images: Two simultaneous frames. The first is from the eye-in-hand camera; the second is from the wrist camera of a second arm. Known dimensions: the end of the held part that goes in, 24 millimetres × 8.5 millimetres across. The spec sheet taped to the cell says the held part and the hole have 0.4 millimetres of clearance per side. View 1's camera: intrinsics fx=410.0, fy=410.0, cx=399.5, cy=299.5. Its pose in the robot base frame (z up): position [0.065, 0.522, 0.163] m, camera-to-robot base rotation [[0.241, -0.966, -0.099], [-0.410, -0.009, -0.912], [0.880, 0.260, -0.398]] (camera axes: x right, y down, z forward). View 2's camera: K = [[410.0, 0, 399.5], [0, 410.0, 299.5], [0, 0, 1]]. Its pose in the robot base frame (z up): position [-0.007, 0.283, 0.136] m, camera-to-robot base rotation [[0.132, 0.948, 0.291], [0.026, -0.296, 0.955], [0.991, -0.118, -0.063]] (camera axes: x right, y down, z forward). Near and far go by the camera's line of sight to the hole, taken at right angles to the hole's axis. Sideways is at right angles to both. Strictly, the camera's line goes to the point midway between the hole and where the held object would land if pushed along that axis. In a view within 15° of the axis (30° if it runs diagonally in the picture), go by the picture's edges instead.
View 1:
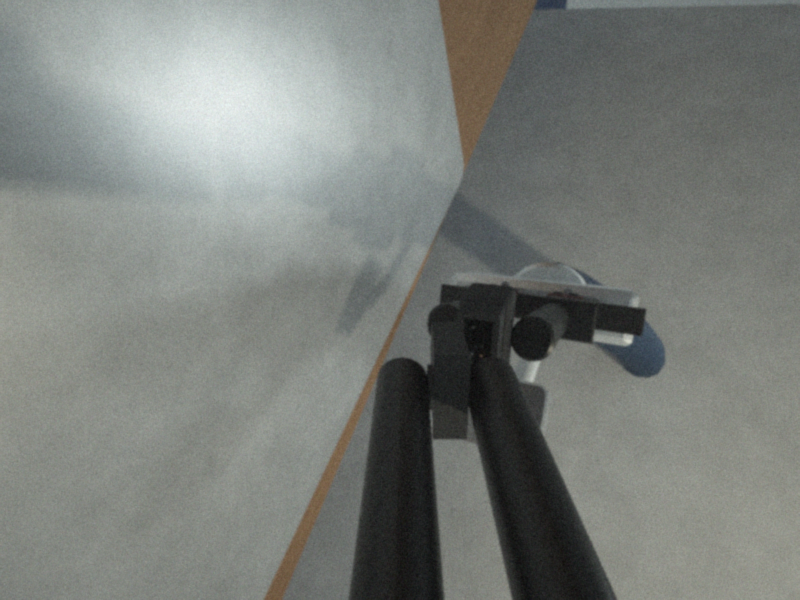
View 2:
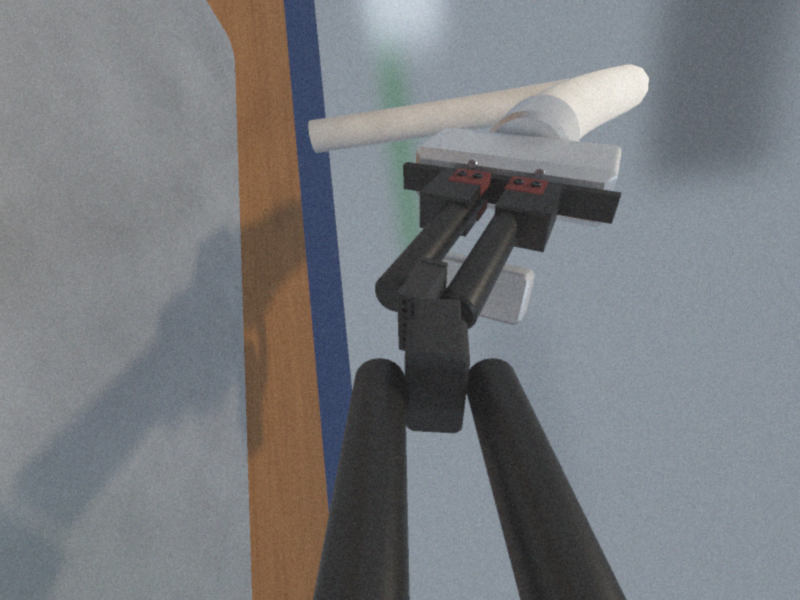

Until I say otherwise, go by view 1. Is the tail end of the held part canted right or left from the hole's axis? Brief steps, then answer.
Leading end at (444, 358)
20 mm back along its center line: (451, 397)
If it were straight, that would be at (422, 394)
The difference has a component of 26.4 px right
At about 3.96 px/mm, that's 26.4 / 3.96 = 6.7 mm
Its tail end leans asin(6.7 / 20) = 20° that way, so its leading end points left
=> Right
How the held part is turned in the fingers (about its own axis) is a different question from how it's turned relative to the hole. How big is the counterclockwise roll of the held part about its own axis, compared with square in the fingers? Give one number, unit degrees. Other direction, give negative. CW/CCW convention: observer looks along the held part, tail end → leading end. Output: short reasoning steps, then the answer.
Across its leading end, its midline runs from (430, 358) to (458, 358)
Square in the fingers, that would run from (430, 358) to (458, 358)
So it's rolled about 0°
=> 0
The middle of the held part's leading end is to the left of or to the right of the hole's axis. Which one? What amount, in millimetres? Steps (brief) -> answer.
Leading end at (444, 358), hole at (475, 357)
Gap along the axis ≈ 4.1 mm
Pushed straight in, it lands at (448, 351)
Its miss has a component of 26.1 px left
Scale that way ≈ 3.33 px/mm
Offset = 26.1 / 3.33 = 7.8 mm
=> Left, 7.8 mm
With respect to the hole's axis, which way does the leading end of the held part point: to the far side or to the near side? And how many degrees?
Far side, 8 degrees
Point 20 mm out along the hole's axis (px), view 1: (458, 393)
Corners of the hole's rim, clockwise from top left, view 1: (461, 317), (493, 322), (487, 394), (458, 388)
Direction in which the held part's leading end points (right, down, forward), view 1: [0.02, -0.37, 0.93]
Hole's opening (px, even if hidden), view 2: (436, 335)
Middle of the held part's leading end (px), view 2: (409, 326)
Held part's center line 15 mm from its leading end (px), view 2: (427, 299)
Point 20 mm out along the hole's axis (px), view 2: (436, 296)
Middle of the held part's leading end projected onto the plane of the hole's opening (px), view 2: (408, 335)
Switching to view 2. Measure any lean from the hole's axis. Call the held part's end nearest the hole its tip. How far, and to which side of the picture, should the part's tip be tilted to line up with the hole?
21° to the right
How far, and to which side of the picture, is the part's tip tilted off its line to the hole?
21° to the left
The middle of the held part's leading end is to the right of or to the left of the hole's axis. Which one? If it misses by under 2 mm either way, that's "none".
Left
